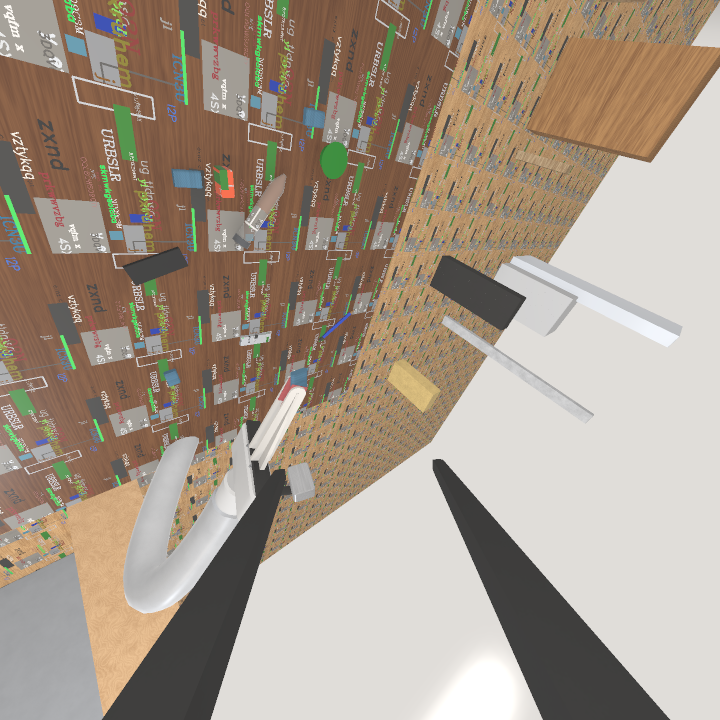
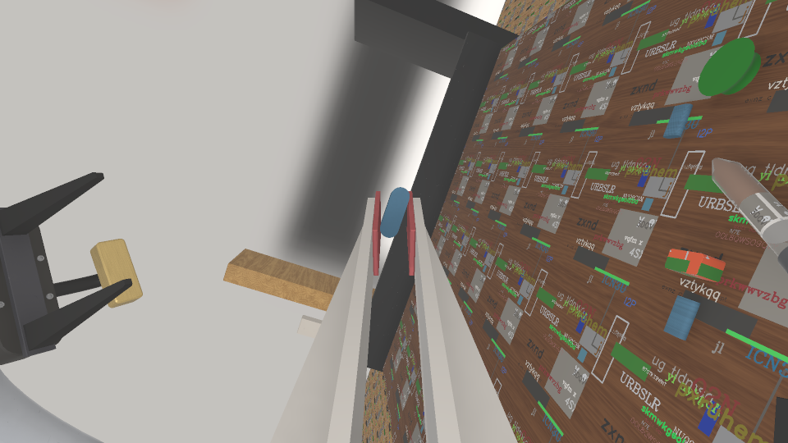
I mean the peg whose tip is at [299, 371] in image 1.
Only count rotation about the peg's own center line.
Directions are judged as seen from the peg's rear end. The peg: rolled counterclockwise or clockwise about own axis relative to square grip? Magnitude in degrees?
19.0° clockwise
